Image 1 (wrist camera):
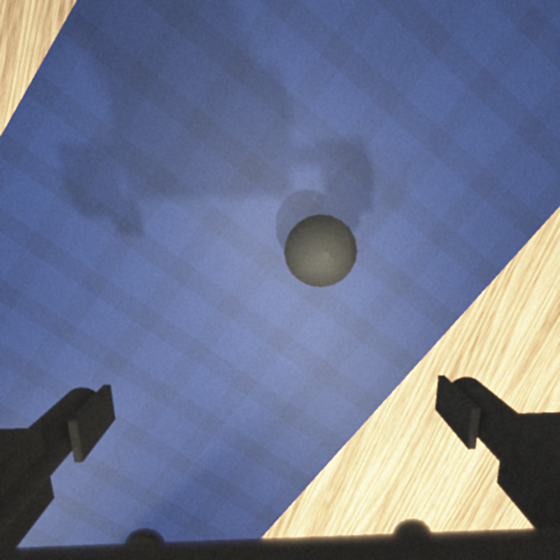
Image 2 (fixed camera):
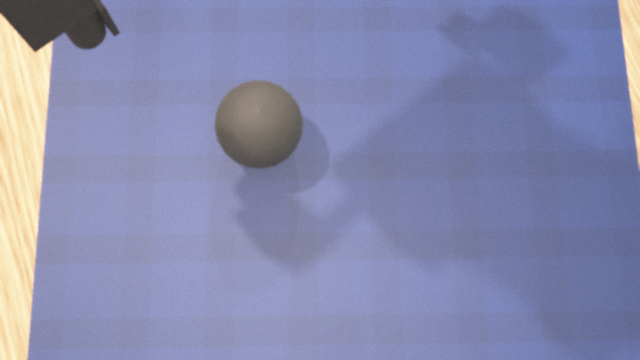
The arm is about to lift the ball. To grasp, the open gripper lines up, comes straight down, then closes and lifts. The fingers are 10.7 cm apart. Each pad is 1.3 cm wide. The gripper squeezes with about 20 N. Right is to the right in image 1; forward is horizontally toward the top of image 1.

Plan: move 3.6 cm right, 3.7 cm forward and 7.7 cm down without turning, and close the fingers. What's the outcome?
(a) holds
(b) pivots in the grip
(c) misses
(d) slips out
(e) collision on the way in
a
